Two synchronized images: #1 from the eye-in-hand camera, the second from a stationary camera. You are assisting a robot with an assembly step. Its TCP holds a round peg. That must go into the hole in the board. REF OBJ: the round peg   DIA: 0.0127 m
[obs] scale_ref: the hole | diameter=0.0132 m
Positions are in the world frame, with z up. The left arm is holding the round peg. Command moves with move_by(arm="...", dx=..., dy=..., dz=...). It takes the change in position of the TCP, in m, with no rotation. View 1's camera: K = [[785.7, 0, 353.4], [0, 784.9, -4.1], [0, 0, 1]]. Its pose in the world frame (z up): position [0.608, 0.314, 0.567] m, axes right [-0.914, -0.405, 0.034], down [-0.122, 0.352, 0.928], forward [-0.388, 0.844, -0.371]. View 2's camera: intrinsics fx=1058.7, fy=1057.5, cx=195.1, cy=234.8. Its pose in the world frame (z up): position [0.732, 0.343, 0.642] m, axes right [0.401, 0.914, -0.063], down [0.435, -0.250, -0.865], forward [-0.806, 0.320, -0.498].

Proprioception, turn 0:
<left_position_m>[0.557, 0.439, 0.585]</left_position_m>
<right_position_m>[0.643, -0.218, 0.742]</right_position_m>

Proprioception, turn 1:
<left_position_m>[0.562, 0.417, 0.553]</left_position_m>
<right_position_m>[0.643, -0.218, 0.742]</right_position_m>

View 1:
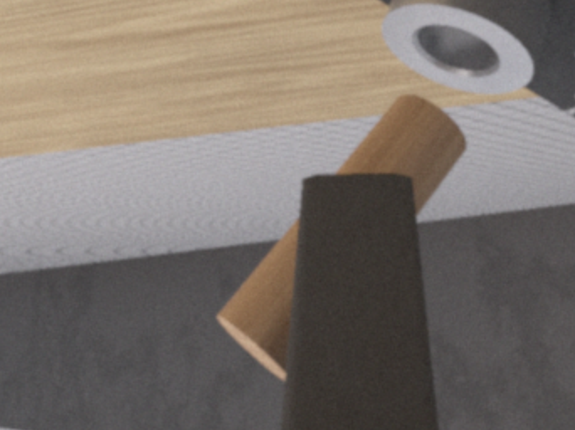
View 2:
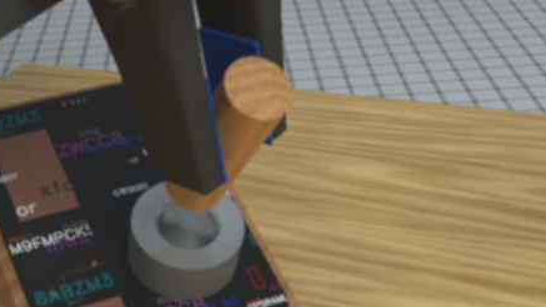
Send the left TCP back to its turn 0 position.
move_by(arm="left", dx=-0.005, dy=0.022, dz=0.032)

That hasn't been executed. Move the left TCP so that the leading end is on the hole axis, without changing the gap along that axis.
move_by(arm="left", dx=0.000, dy=0.000, dz=0.000)
